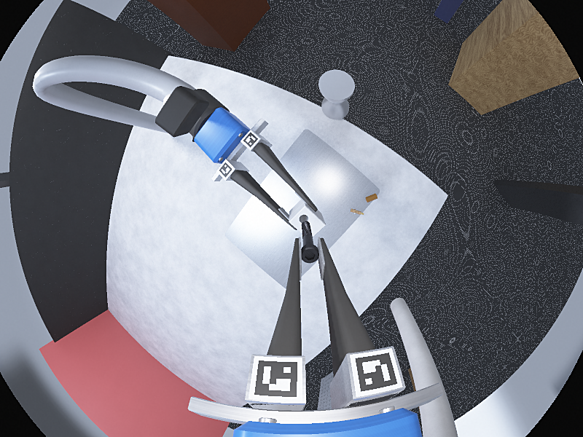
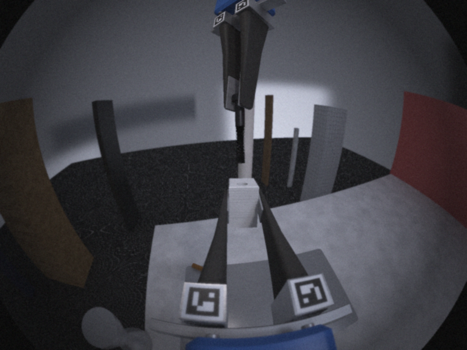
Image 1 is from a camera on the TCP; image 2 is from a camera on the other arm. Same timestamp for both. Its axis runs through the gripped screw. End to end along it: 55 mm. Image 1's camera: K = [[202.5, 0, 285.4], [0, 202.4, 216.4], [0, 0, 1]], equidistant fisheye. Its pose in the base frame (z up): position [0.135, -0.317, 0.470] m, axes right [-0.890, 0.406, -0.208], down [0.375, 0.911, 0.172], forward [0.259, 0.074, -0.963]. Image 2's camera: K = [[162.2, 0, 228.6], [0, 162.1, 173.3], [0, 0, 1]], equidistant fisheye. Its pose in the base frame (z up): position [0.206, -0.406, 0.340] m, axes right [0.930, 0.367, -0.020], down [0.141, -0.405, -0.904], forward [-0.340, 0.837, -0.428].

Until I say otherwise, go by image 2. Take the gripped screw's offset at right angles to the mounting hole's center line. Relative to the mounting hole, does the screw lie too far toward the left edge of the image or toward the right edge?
It lies too far toward the left edge.
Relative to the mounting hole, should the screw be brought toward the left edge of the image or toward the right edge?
It should be brought toward the right edge.
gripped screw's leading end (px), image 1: (305, 224)
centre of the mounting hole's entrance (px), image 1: (303, 219)
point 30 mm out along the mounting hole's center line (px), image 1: (305, 231)
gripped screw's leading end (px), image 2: (240, 162)
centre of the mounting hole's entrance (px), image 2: (242, 183)
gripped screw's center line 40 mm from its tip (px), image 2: (239, 113)
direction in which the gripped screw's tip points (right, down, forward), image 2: [0.01, 0.98, 0.20]
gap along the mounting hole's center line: 17.5 mm
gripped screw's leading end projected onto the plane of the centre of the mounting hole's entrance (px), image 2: (240, 184)
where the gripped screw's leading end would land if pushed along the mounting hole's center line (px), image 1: (304, 218)
